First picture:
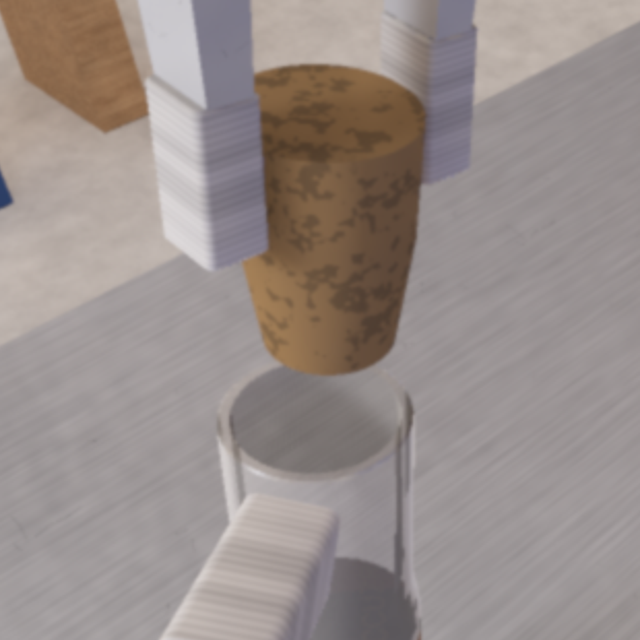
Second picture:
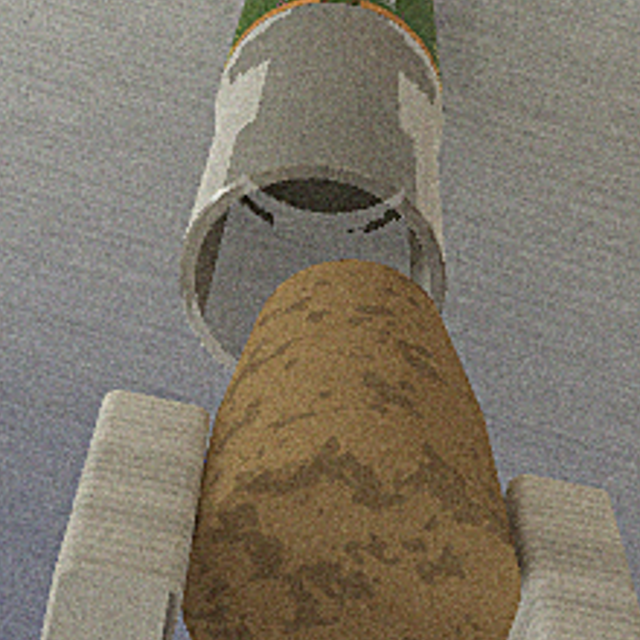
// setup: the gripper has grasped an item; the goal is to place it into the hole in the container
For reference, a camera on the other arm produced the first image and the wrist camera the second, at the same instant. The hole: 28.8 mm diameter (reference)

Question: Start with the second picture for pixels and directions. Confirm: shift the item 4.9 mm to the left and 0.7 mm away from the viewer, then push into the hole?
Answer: Yes. It's already straight, so go ahead.

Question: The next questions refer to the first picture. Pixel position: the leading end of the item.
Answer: [330, 333]

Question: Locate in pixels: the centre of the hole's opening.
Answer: [316, 414]

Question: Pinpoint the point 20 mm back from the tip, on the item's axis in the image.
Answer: [327, 235]

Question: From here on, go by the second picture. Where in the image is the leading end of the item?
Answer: [349, 344]

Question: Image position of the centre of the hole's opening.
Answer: [311, 285]

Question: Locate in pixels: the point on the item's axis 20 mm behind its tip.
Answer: [349, 447]

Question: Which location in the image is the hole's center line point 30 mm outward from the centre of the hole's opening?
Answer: [297, 423]

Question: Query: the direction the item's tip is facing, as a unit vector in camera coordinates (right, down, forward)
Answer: [0.00, -0.43, 0.90]

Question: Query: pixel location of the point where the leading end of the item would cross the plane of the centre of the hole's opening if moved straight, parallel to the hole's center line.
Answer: [352, 283]

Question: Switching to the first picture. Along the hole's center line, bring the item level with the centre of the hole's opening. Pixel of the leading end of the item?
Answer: [333, 397]

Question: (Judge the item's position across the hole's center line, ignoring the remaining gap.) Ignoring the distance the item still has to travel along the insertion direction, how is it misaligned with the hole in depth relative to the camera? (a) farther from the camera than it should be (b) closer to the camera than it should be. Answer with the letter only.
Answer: a

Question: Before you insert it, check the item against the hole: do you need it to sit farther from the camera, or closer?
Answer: Closer

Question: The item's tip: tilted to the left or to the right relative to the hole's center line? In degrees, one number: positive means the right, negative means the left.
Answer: -1.2
